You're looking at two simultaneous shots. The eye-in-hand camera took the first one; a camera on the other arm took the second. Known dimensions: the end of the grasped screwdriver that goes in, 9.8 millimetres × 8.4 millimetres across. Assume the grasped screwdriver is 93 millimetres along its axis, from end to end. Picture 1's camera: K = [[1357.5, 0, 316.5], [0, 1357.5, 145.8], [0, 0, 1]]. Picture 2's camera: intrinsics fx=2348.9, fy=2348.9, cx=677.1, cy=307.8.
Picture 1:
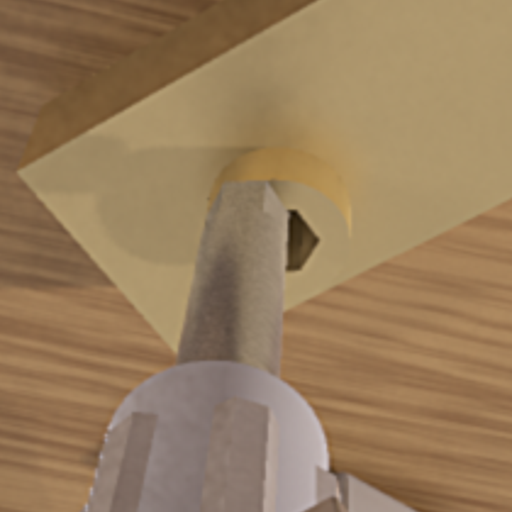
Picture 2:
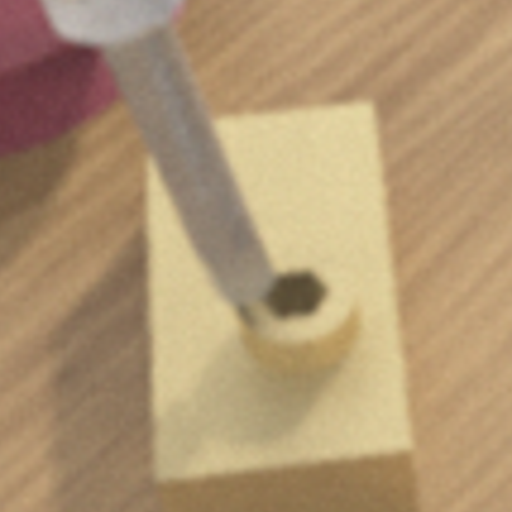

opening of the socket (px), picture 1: (277, 241)
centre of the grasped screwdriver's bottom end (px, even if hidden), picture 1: (247, 212)
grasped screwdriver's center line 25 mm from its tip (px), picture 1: (235, 305)
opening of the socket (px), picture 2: (295, 294)
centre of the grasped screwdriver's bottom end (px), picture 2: (246, 286)
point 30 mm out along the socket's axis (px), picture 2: (269, 154)
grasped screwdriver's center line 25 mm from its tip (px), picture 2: (190, 159)
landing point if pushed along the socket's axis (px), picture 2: (248, 297)
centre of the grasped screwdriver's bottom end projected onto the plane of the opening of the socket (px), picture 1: (248, 200)

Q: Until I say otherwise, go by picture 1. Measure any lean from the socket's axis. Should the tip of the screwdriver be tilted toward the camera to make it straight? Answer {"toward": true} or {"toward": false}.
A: {"toward": true}

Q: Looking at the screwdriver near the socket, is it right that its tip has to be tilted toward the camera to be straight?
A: Yes

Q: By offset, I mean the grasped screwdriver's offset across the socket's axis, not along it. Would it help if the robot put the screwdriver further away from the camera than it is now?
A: Yes

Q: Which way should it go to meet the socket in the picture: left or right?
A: Right

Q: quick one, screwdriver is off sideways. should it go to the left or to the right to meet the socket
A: to the right

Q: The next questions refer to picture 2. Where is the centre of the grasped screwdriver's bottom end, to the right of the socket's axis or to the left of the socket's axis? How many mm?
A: 7 mm left

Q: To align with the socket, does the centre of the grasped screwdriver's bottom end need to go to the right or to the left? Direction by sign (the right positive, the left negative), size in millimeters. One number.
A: 7
